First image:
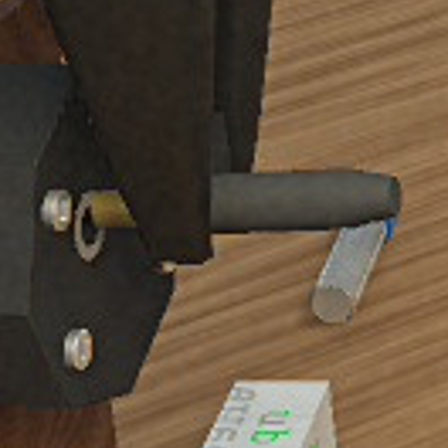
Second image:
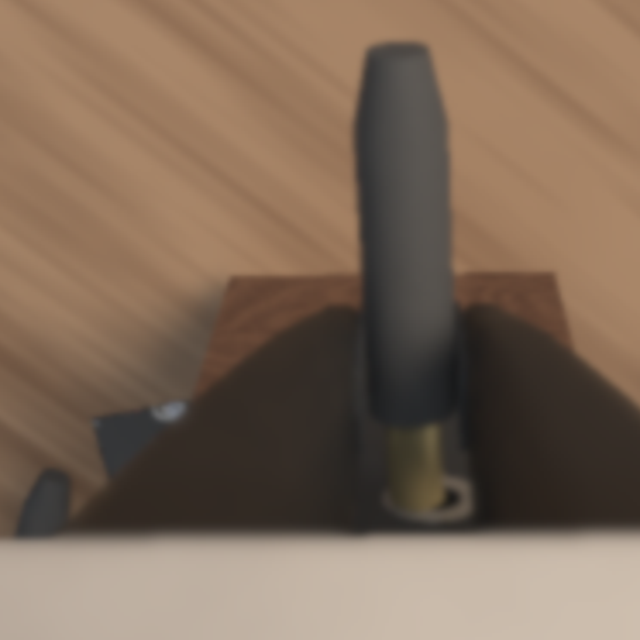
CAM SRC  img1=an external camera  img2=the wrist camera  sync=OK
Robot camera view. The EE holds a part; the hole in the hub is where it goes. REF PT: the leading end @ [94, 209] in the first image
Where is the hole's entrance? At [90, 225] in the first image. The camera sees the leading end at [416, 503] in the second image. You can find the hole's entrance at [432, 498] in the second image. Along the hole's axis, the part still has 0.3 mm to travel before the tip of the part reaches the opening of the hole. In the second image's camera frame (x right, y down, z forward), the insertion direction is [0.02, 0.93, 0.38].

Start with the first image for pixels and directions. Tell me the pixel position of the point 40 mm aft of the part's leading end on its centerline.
[349, 198]
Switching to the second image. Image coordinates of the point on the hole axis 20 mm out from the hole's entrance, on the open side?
[431, 314]
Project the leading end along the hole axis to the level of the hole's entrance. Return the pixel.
[416, 506]
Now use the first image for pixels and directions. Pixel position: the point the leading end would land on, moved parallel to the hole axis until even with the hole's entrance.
[92, 209]
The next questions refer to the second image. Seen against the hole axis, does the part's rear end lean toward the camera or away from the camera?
toward
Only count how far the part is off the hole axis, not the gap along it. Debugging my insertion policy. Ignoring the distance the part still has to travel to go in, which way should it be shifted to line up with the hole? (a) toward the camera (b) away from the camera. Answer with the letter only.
b
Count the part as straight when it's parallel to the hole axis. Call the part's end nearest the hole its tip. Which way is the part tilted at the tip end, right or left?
Right
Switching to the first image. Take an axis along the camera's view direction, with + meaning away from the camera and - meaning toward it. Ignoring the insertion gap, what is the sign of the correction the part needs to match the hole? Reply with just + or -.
-
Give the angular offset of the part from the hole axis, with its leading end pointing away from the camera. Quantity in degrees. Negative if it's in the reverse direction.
1
